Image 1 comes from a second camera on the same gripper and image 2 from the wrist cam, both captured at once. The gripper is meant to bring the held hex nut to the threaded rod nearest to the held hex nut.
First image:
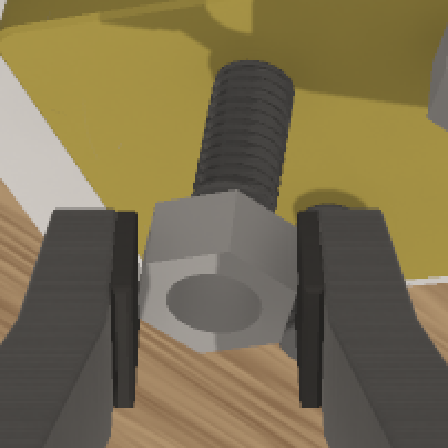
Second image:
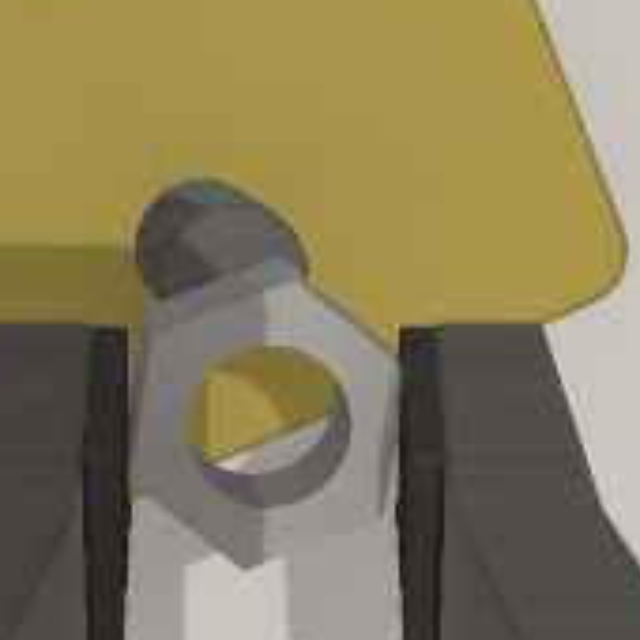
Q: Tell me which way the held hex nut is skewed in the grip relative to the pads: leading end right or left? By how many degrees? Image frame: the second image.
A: left, 6°
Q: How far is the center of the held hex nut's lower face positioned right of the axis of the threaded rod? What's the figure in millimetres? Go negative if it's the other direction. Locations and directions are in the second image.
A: -0.1
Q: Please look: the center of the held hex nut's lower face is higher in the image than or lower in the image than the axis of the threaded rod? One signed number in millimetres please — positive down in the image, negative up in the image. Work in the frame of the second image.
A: 6.7
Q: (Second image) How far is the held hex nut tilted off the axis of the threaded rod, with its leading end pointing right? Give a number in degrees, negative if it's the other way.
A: 2
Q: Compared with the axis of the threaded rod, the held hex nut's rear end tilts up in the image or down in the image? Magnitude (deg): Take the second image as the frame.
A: down, 4°
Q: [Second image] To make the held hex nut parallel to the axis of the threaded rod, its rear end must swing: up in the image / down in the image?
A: up
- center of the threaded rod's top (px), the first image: [232, 210]
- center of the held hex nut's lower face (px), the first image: [222, 240]
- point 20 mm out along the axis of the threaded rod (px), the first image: [205, 362]
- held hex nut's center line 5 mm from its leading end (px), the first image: [217, 277]
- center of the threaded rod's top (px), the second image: [237, 276]
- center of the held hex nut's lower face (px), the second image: [254, 396]
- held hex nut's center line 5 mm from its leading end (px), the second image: [263, 414]
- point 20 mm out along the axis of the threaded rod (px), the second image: [284, 314]
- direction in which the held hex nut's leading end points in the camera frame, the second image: [-0.11, -0.14, 0.98]
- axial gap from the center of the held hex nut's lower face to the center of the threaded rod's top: 8.8 mm
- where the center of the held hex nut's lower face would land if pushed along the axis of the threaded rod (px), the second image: [235, 376]
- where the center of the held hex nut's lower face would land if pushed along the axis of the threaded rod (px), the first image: [234, 175]
